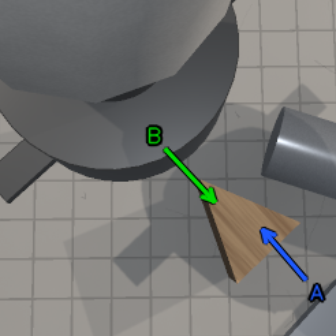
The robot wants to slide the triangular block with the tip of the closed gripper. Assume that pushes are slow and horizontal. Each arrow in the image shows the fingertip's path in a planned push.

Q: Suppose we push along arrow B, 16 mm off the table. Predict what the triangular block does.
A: It slides along with almost no turn.
